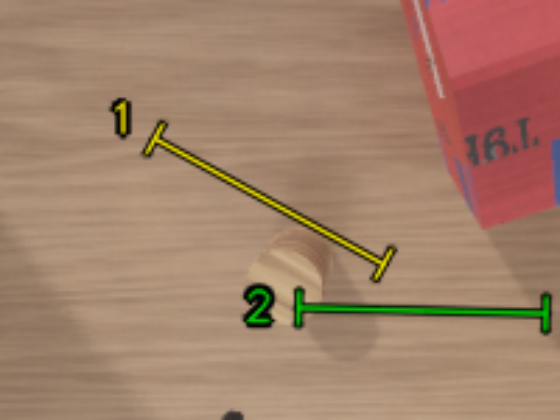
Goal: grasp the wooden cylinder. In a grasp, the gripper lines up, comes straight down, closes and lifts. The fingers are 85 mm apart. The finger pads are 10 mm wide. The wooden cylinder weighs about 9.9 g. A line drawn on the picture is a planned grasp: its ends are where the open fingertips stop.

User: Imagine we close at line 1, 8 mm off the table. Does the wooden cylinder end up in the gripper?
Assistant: No
